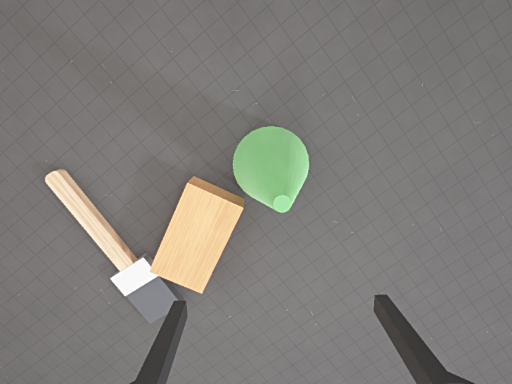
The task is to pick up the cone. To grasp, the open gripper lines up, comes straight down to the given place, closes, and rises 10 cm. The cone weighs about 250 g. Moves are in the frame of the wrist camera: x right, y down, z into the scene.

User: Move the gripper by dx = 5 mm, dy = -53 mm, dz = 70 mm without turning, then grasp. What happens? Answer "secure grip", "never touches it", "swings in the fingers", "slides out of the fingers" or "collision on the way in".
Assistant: secure grip

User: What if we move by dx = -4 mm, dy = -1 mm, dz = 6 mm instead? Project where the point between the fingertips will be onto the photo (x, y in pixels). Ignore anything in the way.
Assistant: (271, 299)

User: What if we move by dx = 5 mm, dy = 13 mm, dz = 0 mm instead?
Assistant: (290, 333)

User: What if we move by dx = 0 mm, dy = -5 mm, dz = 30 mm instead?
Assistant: (276, 278)

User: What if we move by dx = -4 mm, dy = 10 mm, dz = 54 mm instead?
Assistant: (268, 292)

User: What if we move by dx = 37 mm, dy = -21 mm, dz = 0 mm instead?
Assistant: (356, 264)

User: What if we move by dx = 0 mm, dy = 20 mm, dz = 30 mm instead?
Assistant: (276, 322)

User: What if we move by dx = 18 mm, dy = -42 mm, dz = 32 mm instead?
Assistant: (306, 216)

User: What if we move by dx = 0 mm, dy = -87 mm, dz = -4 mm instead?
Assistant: (281, 127)
